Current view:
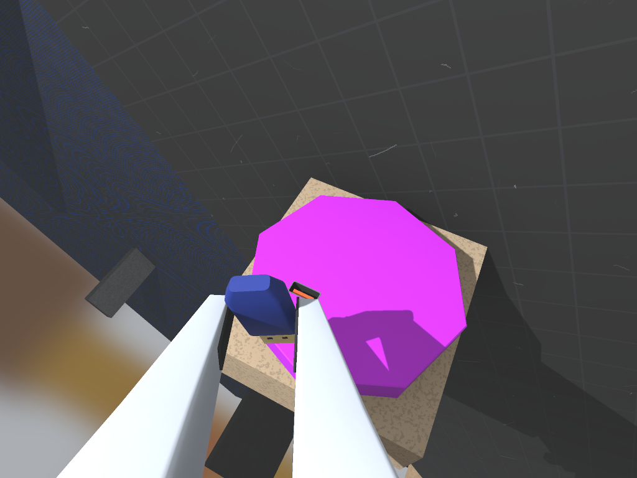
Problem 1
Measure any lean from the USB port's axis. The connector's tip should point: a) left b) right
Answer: a
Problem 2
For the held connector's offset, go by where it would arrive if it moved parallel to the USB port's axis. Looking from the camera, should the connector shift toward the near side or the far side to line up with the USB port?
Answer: Far side
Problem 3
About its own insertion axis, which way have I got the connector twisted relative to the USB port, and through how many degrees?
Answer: Counterclockwise, through 26.0 degrees.
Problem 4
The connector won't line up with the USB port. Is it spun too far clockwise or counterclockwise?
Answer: It's spun 26.0° too far counterclockwise.
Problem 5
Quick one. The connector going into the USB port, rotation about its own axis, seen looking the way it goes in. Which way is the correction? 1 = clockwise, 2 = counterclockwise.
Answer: 1
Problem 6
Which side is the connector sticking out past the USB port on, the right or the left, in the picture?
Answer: left
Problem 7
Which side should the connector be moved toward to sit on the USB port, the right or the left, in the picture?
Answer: right
